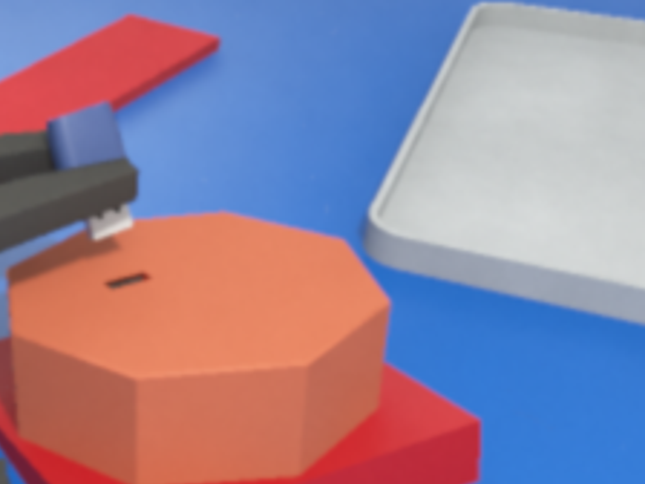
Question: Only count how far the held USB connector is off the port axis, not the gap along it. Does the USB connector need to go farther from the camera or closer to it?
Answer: Closer to the camera, by 10.8 mm.
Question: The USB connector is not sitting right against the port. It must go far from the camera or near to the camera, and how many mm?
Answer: Near to the camera, by 10.8 mm.
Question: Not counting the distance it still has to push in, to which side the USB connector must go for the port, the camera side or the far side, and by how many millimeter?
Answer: To the camera side, 10.8 mm.
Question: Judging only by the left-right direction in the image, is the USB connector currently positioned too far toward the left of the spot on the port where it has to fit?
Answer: Yes
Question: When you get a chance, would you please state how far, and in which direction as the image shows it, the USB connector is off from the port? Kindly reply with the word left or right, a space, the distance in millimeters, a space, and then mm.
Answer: left 4.3 mm
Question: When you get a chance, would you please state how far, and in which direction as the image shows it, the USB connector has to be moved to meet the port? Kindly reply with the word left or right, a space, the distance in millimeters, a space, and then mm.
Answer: right 4.3 mm
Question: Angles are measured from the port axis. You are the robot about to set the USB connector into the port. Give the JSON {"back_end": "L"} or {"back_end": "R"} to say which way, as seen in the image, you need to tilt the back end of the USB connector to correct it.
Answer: {"back_end": "R"}
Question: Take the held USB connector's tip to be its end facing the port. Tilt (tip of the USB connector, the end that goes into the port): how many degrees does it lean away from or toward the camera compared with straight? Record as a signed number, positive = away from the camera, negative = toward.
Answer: -14°
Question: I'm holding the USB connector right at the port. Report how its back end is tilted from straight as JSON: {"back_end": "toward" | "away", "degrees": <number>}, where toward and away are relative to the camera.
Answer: {"back_end": "away", "degrees": 14}
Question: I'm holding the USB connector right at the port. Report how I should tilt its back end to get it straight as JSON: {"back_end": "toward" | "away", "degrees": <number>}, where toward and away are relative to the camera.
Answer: {"back_end": "toward", "degrees": 14}
